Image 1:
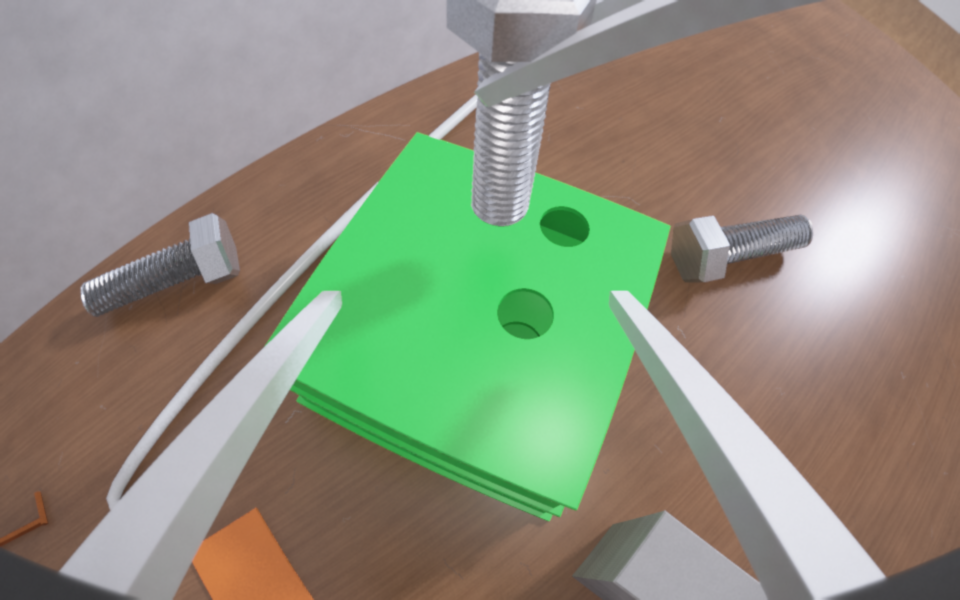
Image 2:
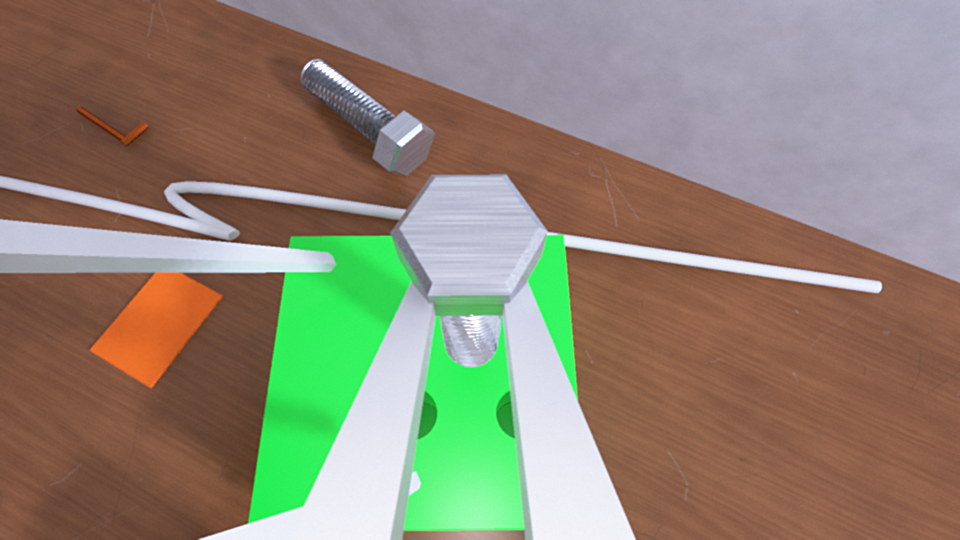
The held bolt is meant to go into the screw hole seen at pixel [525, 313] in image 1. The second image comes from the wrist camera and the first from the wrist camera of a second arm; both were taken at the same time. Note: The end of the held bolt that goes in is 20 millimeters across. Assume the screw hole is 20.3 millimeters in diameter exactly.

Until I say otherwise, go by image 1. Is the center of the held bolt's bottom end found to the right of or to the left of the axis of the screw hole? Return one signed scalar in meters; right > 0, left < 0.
-0.0154
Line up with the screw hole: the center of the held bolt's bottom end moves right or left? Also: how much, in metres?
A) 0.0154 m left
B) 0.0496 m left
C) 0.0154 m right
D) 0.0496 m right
C
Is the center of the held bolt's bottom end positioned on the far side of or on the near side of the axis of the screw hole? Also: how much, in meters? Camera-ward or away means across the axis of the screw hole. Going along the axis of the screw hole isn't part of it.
far side, 0.0279 m
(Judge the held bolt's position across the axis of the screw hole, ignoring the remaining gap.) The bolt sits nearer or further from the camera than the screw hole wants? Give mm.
Further, 27.9 mm.
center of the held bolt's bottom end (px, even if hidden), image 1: (499, 205)
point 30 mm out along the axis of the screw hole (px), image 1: (537, 267)
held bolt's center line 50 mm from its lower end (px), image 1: (512, 91)
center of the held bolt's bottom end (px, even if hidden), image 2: (471, 342)
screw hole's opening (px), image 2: (411, 413)
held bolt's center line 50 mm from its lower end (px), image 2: (470, 289)
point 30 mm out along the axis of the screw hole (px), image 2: (401, 397)
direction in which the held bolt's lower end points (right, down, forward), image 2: [0.00, 0.42, 0.91]
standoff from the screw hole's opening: 0.0219 m
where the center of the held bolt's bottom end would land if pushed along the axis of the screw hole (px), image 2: (471, 358)
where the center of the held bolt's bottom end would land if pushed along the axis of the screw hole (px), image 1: (495, 241)
